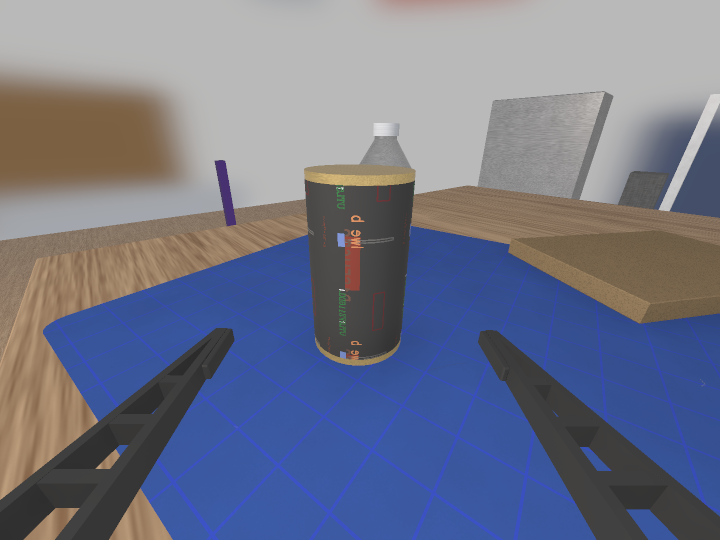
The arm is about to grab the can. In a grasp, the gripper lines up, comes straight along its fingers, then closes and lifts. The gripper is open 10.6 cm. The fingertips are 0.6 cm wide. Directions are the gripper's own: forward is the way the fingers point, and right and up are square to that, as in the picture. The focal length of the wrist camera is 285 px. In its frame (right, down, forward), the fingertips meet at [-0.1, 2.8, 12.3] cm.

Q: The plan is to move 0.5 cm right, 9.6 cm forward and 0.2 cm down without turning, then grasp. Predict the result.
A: It's held firmly, and lifts cleanly.

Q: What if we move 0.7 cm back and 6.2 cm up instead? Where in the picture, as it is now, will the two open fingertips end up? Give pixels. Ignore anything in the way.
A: [191, 189] and [523, 193]

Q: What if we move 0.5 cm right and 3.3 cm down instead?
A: [255, 389] and [475, 391]

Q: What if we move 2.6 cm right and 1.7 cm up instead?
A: [291, 301] and [549, 303]

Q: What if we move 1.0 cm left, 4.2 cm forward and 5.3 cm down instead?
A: [257, 361] and [422, 362]

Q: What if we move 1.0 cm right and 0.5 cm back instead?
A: [254, 341] and [507, 343]

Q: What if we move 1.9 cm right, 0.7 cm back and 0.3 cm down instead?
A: [273, 352] and [528, 353]

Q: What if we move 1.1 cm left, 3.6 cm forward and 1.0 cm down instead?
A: [243, 308] and [431, 310]

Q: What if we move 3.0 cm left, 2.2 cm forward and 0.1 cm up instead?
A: [191, 303] and [403, 305]
